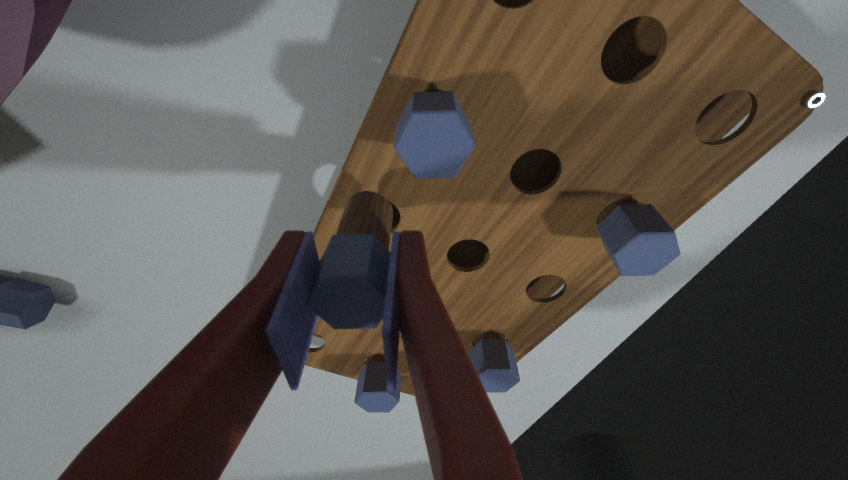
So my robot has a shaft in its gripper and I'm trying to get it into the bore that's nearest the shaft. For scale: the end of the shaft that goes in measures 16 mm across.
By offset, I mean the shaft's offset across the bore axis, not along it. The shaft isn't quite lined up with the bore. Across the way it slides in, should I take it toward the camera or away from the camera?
away
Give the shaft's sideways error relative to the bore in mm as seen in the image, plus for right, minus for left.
-3.2 mm
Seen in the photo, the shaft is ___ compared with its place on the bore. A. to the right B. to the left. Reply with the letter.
B
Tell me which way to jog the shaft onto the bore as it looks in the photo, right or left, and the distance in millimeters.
Right, 3.2 millimeters
